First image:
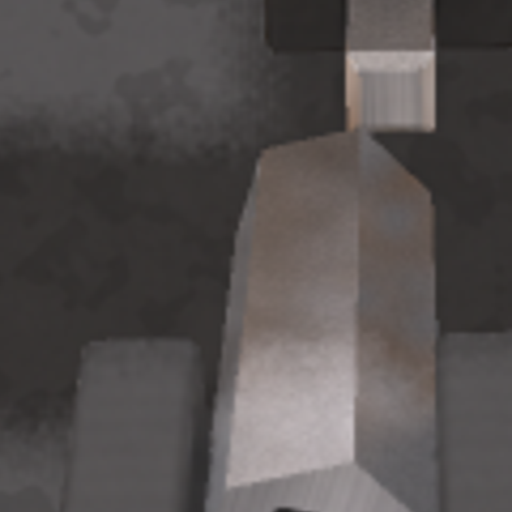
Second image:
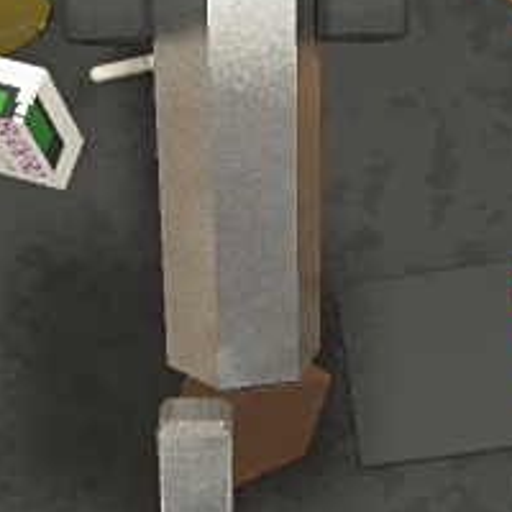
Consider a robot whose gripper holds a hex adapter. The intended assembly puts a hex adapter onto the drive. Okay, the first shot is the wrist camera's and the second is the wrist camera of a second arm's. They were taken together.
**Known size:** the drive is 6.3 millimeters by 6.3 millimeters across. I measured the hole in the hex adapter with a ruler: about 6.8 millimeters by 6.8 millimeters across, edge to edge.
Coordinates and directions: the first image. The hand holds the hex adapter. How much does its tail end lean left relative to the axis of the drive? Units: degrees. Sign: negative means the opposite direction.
-0.2
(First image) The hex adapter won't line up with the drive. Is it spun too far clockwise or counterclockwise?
It's spun 17.7° too far clockwise.
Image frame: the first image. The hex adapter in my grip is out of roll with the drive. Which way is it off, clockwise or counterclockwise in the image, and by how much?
Clockwise, by 17.7°.
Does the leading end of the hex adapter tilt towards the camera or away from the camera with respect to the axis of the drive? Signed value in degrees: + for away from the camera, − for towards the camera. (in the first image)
-0.8
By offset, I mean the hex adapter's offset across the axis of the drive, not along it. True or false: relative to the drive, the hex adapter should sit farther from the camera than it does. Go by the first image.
False
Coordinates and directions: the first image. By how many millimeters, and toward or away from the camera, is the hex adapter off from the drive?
8.9 mm away from the camera.
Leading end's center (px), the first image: [333, 213]
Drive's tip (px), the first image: [390, 98]
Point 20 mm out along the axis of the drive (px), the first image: [390, 228]
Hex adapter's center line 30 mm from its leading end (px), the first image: [323, 446]
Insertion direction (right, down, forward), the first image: [0.00, -0.35, 0.94]
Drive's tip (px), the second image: [194, 409]
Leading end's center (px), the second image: [244, 359]
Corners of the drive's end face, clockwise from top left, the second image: [166, 395], [225, 395], [223, 423], [163, 424]
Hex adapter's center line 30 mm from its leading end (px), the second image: [237, 38]
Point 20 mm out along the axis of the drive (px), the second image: [186, 193]
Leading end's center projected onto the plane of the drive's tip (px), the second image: [244, 365]
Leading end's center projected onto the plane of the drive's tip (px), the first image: [333, 209]
